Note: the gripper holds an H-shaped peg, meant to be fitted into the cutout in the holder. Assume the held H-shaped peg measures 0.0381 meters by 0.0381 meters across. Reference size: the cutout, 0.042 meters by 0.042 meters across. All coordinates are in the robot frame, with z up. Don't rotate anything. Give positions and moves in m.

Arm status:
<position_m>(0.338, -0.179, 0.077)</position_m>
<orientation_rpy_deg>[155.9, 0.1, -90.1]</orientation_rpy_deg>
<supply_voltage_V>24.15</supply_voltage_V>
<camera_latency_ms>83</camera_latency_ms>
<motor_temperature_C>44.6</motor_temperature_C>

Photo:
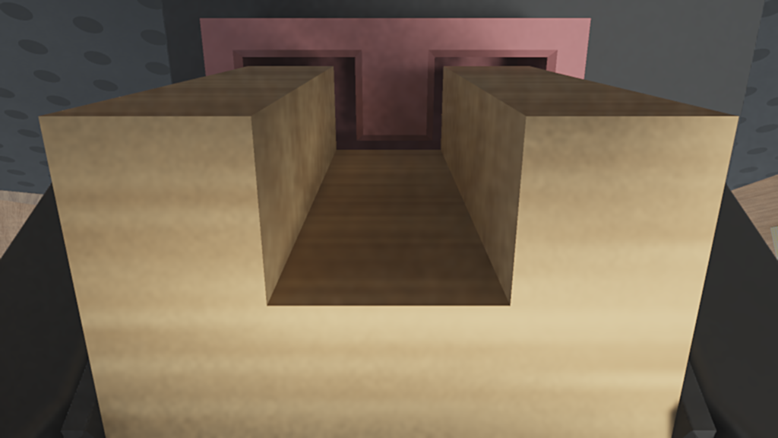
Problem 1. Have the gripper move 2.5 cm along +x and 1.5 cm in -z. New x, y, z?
(0.363, -0.179, 0.062)
